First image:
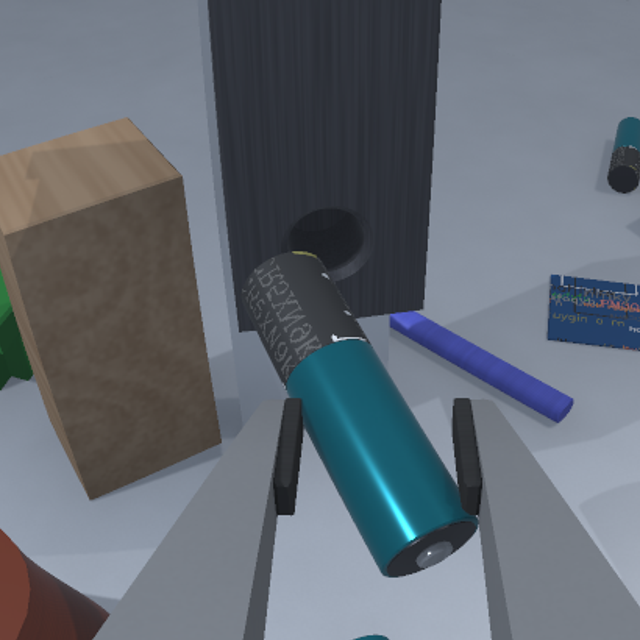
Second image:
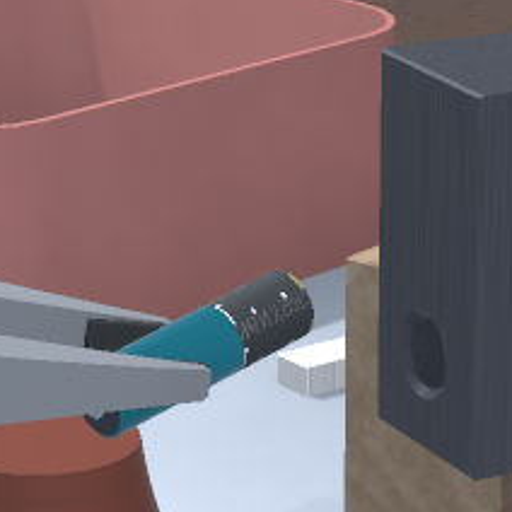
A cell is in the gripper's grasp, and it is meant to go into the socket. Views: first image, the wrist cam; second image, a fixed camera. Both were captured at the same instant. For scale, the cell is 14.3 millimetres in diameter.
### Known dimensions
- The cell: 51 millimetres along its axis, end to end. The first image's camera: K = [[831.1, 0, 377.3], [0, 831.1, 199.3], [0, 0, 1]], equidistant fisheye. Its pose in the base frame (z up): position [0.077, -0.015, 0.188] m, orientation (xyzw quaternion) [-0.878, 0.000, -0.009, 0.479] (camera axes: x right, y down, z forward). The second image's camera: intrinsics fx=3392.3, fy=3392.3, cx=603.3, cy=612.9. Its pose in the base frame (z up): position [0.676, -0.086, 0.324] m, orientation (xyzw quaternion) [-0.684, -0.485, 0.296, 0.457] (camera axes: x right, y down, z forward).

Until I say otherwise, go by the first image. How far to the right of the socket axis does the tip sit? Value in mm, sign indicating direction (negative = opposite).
-9.2
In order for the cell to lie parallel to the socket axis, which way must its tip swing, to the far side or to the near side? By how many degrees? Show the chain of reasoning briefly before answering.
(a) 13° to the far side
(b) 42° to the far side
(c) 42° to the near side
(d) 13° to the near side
If it were straight, the cell would be seen about 39° from end-on
It's seen about 52° from end-on
Its rear end leans 52 - 39 = 13° to the far side, so its tip points to the near side
Answer: a
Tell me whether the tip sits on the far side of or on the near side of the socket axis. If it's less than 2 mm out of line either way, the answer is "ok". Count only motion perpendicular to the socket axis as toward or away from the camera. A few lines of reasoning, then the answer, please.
The first image: tip at (282, 282), socket at (327, 245)
The second image: tip at (290, 302), socket at (422, 354)
Let g be the gap along the axis, d the offset away from the first image's camera, and s the offset to the right in the first image
s ≈ -9.2 mm
In the first image it looks 3.7 mm out along the axis: 0.6 g + 0.8 d + 0.04 s = 3.7
In the second image it looks 23.8 mm out along the axis: 0.88 g + 0.11 d - 0.46 s = 23.8
Solving: g = 23.8 mm, d = -12.8 mm
Answer: near side
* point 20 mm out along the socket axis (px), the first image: (346, 312)
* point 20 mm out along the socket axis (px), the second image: (333, 370)
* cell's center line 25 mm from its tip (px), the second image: (195, 352)
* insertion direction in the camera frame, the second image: [0.84, -0.19, 0.50]
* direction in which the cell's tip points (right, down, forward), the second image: [0.67, -0.44, 0.60]
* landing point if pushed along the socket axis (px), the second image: (395, 285)
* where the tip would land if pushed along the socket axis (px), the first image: (267, 202)
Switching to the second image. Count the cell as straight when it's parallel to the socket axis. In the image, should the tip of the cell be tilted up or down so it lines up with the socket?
down
